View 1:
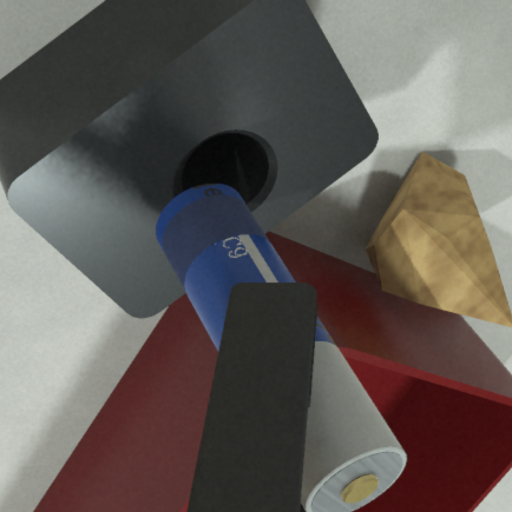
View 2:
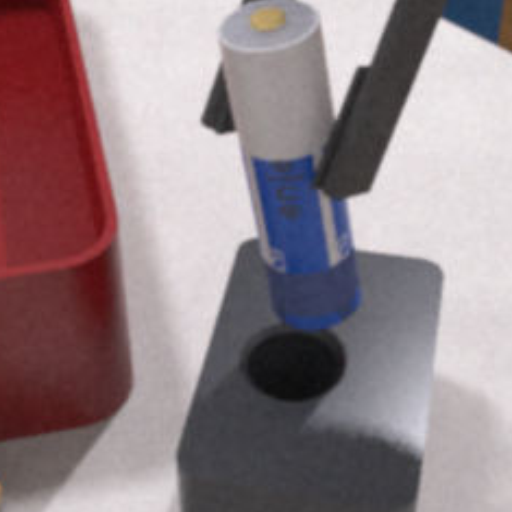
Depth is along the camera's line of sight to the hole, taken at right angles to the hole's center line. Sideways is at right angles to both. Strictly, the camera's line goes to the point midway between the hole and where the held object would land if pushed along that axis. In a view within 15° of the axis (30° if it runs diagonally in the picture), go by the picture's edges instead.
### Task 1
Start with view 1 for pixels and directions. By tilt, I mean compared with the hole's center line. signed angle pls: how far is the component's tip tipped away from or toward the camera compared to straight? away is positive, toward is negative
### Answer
-9.7°

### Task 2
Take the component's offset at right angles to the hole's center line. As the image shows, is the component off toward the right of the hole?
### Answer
No
